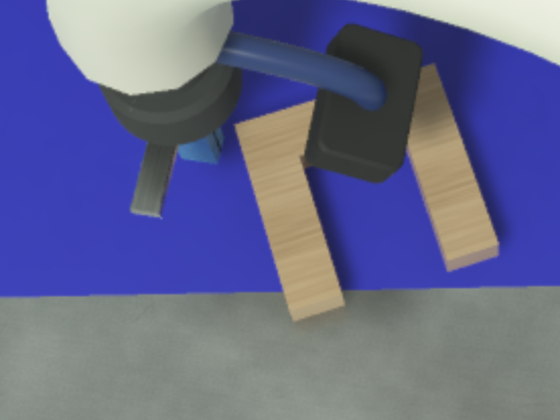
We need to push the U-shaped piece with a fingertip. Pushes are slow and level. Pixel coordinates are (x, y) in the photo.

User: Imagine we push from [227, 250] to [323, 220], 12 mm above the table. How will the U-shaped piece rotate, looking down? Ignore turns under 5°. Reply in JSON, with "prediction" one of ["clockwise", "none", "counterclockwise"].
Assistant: {"prediction": "counterclockwise"}
